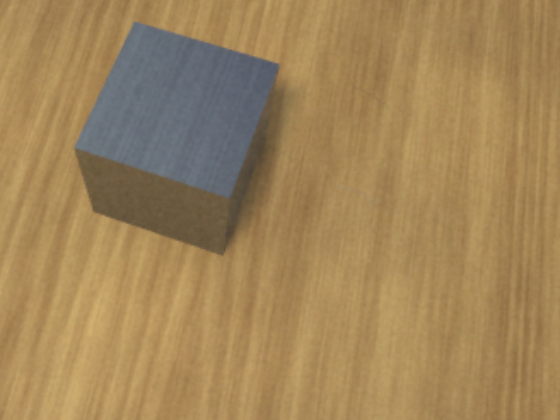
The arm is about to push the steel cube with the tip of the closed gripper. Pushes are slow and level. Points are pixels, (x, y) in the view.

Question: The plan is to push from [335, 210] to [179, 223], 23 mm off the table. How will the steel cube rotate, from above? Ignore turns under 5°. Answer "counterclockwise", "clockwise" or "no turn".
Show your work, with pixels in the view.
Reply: In the view, it goes mostly left.
The center of mass is at [180, 142]. Projected to the push's height, it's at [180, 132].
The push's line passes below the center of mass.
Pushing left, below the center of mass, turns it clockwise.
Answer: clockwise
